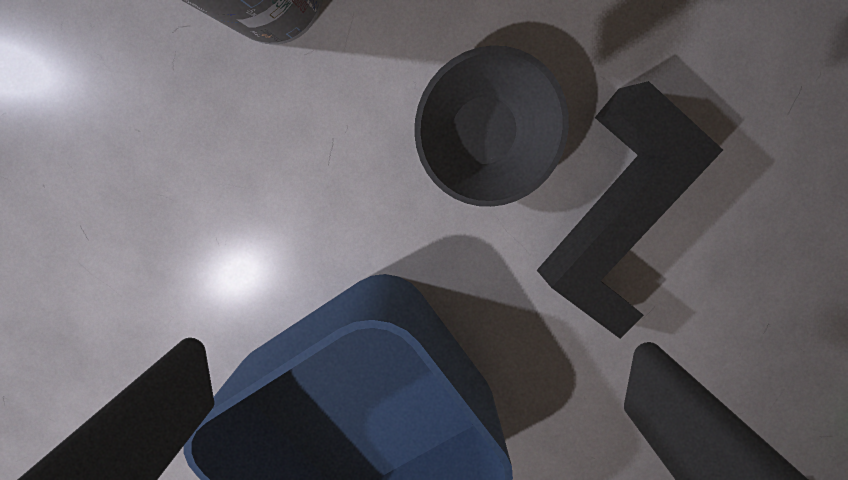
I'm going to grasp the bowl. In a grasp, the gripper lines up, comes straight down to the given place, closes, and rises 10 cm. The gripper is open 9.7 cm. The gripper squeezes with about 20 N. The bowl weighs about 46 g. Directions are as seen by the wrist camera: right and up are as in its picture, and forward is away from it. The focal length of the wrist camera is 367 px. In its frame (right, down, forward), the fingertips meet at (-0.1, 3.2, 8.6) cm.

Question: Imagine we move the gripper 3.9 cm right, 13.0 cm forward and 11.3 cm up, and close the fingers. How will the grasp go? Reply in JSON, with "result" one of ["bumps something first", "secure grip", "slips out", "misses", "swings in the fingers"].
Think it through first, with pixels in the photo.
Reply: Open fingertips: (406, 100) and (571, 102)
Their height above the table: 1.7 cm
Way in: clear.
The fingers overlap it by 1.3 cm from their tips.
Width at the pads: 8.4 cm
Once gripped, the pads press on it about 10° from head-on.
Weight: about 46 g
Center of mass: (486, 131), 1.7 cm horizontally from the middle of where it's gripped
The pads can hold that.
Answer: {"result": "secure grip"}
